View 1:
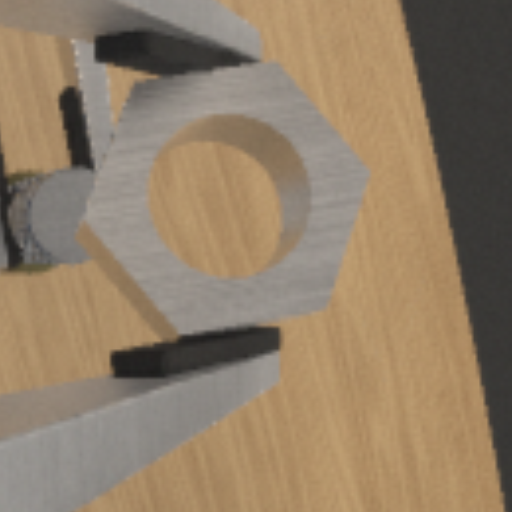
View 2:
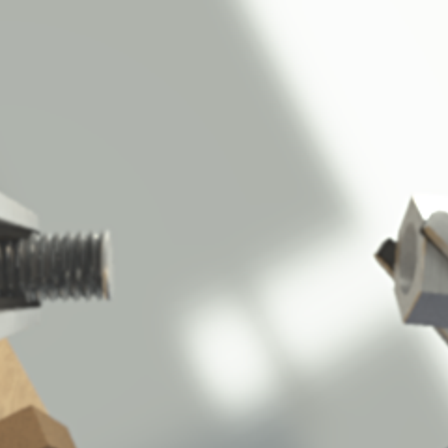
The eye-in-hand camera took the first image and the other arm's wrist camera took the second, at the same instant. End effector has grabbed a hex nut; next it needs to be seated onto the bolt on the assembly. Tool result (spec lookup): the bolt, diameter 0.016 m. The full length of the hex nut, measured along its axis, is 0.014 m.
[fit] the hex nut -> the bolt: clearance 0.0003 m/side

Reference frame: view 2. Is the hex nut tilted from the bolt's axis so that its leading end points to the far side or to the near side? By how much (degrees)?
8° to the far side

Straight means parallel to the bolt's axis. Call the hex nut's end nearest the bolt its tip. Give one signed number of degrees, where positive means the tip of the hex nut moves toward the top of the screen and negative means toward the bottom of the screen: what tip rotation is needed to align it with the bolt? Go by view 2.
-7

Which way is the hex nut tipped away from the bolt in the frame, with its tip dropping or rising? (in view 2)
rising

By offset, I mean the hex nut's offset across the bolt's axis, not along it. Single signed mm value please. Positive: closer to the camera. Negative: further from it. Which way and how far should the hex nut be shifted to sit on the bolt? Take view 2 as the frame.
2

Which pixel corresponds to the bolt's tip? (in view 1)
(74, 215)

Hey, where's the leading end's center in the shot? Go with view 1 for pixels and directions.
(207, 215)

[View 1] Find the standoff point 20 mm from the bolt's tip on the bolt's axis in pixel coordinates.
(102, 211)

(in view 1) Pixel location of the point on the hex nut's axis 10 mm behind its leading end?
(224, 200)

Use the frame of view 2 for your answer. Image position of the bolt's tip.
(110, 265)

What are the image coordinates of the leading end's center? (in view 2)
(407, 258)

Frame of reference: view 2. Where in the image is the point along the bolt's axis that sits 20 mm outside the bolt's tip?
(201, 262)

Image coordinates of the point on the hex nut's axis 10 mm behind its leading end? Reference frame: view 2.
(447, 262)

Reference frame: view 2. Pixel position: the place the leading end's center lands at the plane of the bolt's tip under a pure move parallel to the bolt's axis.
(111, 266)

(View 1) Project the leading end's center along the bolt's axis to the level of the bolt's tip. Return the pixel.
(75, 229)

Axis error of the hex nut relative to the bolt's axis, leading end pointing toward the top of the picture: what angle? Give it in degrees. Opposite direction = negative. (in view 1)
-7

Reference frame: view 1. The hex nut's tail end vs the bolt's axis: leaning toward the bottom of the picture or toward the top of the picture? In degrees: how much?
7° up

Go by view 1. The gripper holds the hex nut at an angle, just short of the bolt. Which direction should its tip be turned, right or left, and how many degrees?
Left, 8 degrees

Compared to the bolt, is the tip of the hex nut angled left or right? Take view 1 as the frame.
Right.
